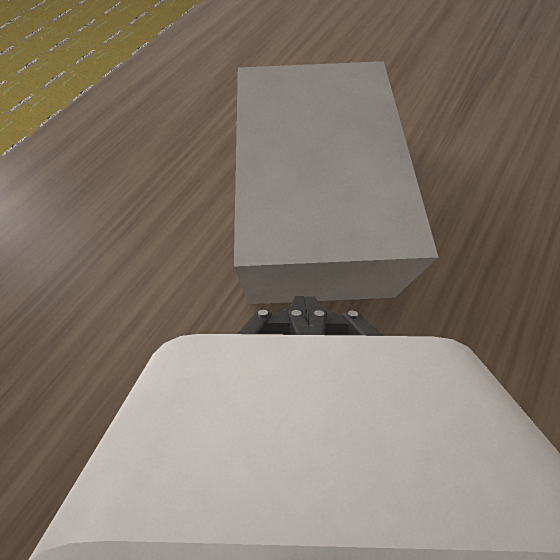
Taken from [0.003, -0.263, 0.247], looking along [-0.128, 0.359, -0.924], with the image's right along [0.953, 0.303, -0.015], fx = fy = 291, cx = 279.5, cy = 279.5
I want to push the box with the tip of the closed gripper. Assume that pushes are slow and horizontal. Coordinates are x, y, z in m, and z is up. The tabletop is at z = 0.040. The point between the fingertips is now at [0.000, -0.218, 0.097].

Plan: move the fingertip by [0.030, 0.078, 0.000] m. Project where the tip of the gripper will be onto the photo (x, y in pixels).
[386, 208]

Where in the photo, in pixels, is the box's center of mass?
[316, 182]

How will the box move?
It slides, and turns counterclockwise by about 20° (seen from above).
